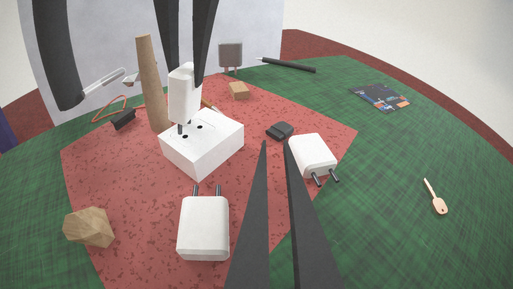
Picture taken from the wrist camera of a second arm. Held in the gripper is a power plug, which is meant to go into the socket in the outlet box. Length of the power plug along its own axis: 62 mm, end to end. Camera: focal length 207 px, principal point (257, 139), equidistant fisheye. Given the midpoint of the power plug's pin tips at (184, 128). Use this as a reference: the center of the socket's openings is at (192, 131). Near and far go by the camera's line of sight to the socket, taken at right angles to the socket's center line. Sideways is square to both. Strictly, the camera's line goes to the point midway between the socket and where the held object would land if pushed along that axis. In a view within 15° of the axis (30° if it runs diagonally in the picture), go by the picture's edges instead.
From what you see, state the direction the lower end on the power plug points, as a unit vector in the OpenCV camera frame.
[-0.22, 0.76, 0.61]

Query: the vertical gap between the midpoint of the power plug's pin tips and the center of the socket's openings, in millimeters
2.3

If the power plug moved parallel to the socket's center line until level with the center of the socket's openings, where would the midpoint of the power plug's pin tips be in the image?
(184, 130)

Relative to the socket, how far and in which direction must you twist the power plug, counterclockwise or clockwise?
Twist it 24° clockwise.

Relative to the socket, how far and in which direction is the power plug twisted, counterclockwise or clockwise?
It's twisted 24° counterclockwise.

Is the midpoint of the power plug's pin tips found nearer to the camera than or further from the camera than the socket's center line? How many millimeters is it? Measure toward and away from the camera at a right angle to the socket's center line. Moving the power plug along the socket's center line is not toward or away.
5.1 mm further

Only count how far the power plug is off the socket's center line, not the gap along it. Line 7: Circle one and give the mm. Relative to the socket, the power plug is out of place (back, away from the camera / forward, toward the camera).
Back, away from the camera, 5.1 mm

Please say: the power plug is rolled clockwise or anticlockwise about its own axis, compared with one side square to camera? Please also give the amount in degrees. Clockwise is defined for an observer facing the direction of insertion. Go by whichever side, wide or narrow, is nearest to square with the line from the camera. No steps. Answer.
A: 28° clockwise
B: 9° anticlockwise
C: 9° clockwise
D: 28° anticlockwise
A

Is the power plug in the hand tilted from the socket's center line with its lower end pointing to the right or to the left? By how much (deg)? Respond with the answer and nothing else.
10° left

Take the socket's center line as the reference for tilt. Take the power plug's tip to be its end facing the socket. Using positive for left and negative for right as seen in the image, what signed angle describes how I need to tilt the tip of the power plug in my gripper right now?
-10°
